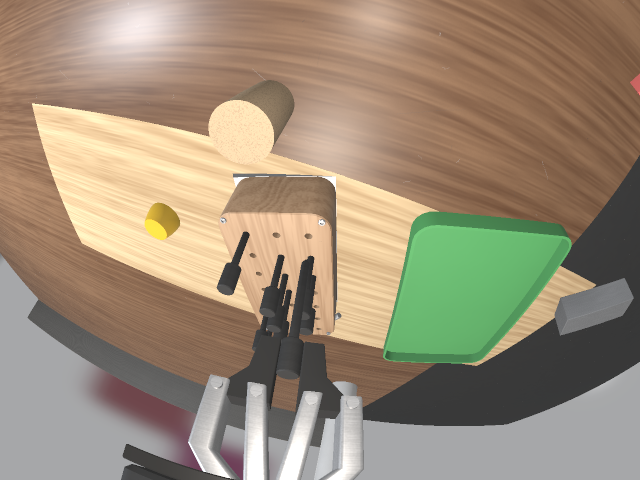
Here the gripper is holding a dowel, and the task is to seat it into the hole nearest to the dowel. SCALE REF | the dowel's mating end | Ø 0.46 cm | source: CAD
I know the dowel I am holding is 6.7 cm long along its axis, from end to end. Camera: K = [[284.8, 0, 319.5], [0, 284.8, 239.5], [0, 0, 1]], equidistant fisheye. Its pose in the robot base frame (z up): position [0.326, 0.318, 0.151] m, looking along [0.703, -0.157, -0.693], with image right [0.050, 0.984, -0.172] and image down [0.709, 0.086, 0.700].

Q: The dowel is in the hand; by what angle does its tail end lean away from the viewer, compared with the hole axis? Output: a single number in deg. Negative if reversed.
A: -6
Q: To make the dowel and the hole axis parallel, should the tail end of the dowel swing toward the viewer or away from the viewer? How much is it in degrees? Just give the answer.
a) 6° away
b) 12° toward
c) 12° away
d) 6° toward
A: a
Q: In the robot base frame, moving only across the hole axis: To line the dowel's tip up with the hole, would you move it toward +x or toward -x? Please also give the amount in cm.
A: 0.02 cm -x
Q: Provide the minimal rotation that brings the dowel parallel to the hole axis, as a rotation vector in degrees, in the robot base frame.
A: [1, 5, 0]
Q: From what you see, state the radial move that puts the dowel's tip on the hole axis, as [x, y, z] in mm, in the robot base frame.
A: [-0.2, -1.1, 0.1]
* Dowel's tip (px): (306, 260)
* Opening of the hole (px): (308, 236)
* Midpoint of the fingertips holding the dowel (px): (292, 346)
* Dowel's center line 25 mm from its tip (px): (300, 295)
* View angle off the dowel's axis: 44°
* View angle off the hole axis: 45°
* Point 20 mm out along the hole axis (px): (303, 261)
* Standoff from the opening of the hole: 1.89 cm
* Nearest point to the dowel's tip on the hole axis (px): (304, 260)
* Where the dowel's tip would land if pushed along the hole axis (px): (310, 236)
